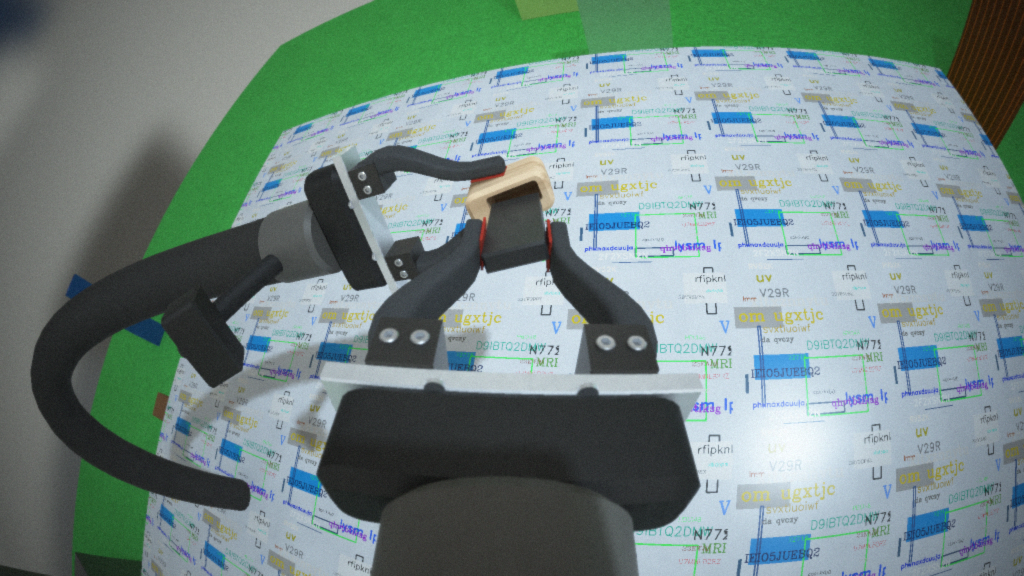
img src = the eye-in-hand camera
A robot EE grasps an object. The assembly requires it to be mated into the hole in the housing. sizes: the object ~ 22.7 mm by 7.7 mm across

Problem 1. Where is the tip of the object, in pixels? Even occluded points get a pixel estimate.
(516, 204)
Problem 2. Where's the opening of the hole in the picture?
(514, 198)
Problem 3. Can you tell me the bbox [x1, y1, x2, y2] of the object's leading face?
[492, 193, 540, 216]
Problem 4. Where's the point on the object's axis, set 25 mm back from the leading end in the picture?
(516, 223)
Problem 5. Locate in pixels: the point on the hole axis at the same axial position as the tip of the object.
(514, 200)
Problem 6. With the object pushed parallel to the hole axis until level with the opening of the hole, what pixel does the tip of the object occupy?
(516, 203)
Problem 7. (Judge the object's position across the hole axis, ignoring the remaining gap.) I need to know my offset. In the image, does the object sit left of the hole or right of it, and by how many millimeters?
Right of it, 1.1 mm
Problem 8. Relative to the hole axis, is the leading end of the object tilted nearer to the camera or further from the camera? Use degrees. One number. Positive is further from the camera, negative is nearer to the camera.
+4
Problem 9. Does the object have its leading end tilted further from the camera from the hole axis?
yes
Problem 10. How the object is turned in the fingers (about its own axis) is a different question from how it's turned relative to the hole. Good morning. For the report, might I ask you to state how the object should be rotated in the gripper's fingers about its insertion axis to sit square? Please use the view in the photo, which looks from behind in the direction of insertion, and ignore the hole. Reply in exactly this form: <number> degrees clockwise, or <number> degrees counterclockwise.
17 degrees clockwise
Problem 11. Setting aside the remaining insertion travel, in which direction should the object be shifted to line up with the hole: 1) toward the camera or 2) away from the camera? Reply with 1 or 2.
1
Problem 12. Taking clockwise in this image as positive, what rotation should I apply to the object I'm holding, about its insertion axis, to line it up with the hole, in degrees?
-7°
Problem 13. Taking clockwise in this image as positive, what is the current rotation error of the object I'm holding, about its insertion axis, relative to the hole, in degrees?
+7°
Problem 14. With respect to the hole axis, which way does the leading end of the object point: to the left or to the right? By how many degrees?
1 degree right
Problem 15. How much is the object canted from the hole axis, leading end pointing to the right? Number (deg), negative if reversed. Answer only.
+1
